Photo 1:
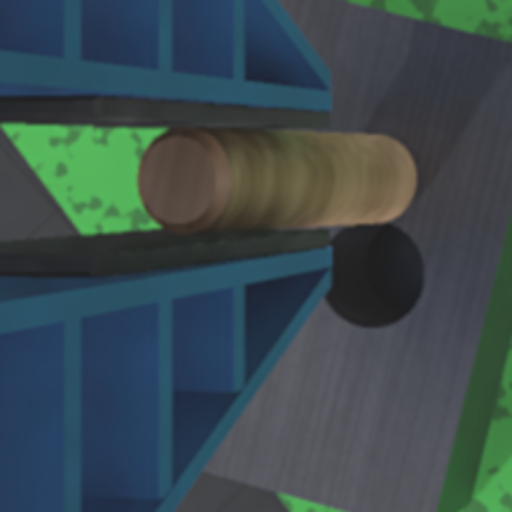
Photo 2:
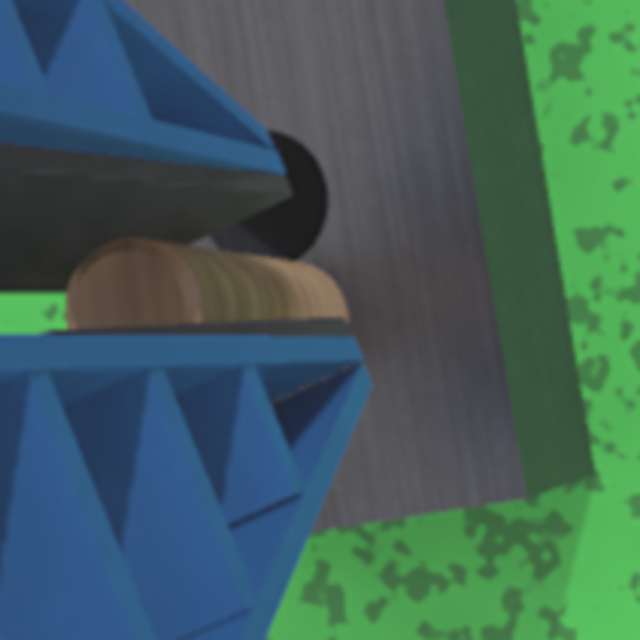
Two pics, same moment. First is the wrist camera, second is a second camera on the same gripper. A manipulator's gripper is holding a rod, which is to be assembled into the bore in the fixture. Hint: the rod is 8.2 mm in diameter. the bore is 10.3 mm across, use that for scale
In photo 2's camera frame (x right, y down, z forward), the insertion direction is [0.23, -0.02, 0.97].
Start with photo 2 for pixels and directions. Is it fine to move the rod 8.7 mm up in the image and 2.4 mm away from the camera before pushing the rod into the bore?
No. Tilt the rod's back end 3° down in the image and 9° away from the camera, pivoting on its tip. Then make that move, and guide it straight in.
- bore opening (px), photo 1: (371, 274)
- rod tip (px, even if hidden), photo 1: (380, 178)
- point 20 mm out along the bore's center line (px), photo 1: (297, 290)
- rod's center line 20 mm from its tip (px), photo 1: (267, 179)
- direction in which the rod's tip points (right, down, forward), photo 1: [0.29, 0.01, 0.96]
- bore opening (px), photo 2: (264, 200)
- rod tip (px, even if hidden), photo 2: (294, 319)
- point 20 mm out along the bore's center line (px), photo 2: (119, 196)
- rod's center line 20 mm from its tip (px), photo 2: (202, 313)
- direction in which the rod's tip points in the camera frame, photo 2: [0.07, 0.04, 1.00]
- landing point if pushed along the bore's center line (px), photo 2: (299, 319)
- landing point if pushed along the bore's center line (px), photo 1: (382, 178)
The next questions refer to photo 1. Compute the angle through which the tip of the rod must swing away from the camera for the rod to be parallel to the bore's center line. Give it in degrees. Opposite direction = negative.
10
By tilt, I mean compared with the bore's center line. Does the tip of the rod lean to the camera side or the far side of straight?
It leans to the camera side, by 10°.
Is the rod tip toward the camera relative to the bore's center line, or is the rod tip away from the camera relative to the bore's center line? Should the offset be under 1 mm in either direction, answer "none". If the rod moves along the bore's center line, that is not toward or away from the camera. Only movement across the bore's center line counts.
toward
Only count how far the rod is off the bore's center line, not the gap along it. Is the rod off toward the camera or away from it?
toward
